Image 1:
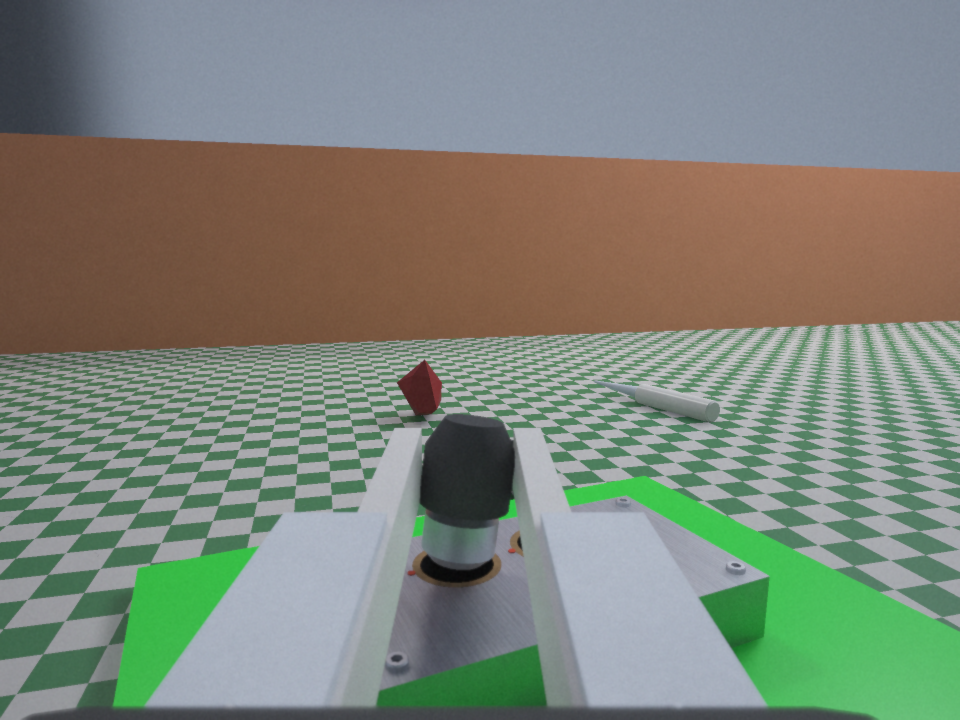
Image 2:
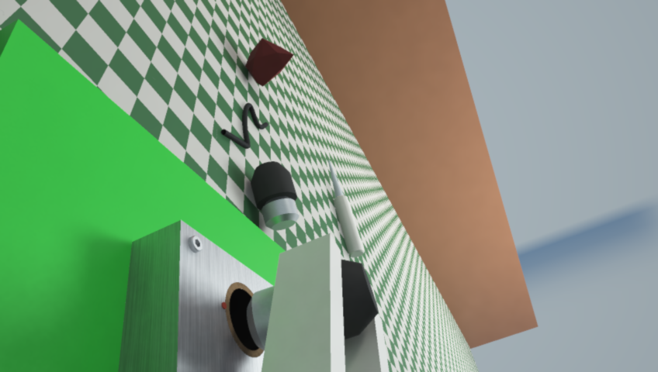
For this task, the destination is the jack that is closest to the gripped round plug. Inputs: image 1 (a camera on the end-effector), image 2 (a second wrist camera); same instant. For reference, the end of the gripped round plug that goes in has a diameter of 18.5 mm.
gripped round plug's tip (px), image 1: [456, 558]
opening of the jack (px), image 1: [457, 563]
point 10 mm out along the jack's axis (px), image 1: [456, 527]
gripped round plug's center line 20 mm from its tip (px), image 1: [466, 480]
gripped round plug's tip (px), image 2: [255, 325]
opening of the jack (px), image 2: [246, 318]
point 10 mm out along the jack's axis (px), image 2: [275, 307]
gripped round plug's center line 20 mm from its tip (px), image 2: [320, 304]
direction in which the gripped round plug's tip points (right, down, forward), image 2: [-0.94, 0.33, 0.07]
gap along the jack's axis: 4 mm
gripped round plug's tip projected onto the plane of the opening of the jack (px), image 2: [244, 329]
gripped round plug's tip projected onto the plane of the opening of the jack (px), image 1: [456, 572]

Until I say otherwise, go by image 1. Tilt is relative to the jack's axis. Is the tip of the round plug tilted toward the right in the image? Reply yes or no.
no

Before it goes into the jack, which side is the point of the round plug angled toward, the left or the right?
It's angled toward the left.

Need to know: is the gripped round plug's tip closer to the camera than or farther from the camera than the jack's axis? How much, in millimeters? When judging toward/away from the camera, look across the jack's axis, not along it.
4 mm closer

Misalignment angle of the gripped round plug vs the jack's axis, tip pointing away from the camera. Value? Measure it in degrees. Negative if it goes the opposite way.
-5.0

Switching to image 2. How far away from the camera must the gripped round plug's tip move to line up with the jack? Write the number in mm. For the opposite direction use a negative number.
3

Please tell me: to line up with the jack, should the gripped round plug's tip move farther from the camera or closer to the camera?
farther
